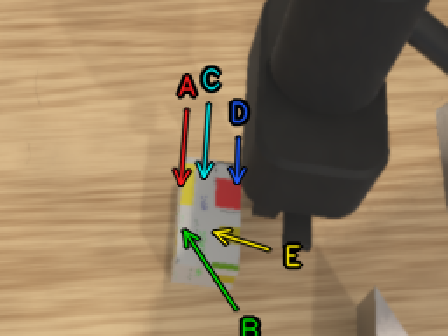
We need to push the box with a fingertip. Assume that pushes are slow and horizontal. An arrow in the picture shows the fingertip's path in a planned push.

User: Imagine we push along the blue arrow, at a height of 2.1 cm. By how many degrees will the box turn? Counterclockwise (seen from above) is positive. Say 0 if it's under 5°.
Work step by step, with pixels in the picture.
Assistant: The push goes from [238, 138] to [237, 182].
In the picture, it goes mostly down.
The center of mass is at [207, 222]. Projected to the push's height, it's at [209, 215].
The push's line passes right of the center of mass.
Pushing down, right of the center of mass, turns it clockwise.
Answer: -7
